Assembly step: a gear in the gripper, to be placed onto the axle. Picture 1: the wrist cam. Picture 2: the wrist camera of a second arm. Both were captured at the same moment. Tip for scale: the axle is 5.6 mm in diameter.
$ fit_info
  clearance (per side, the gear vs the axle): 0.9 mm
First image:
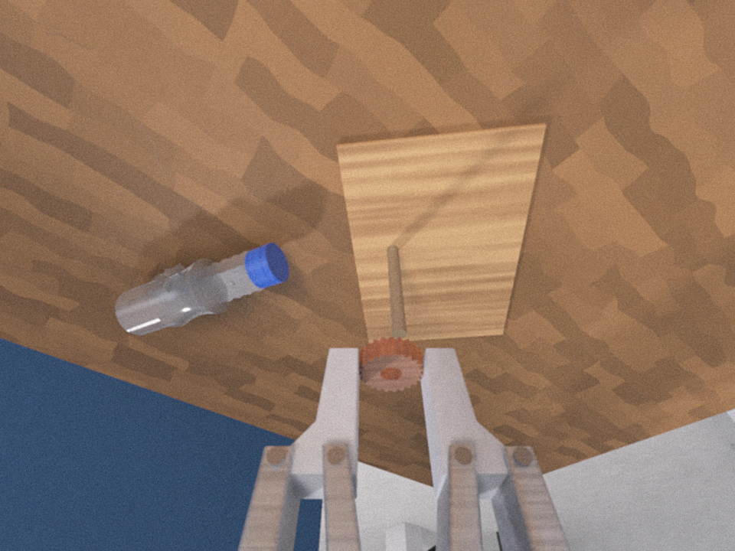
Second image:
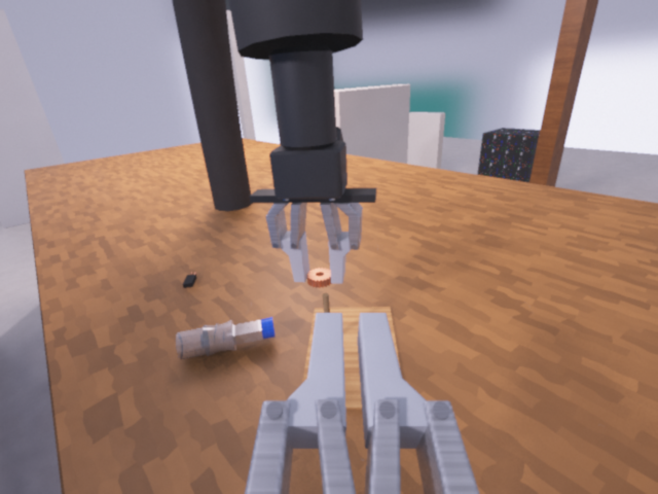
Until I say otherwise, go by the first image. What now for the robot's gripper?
Move the gear 4 mm right and 3 mm to the far side. Then slide it straight on.
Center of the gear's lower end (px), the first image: [390, 356]
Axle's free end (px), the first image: [399, 334]
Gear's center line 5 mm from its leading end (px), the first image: [391, 368]
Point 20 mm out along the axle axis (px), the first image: [403, 380]
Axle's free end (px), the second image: [325, 294]
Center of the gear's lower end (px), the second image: [320, 281]
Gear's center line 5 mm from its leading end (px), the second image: [319, 276]
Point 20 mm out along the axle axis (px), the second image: [323, 274]
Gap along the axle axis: 12 mm
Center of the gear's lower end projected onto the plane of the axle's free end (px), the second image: [321, 293]
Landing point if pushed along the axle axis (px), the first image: [388, 330]
